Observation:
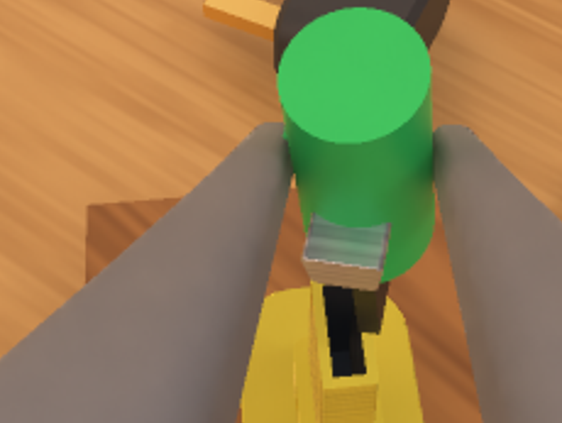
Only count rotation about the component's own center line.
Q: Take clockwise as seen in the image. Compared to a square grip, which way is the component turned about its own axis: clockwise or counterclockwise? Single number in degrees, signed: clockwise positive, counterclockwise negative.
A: 10

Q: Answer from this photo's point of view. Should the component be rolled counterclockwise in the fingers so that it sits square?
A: yes

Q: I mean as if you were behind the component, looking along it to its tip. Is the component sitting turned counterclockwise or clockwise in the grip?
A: clockwise
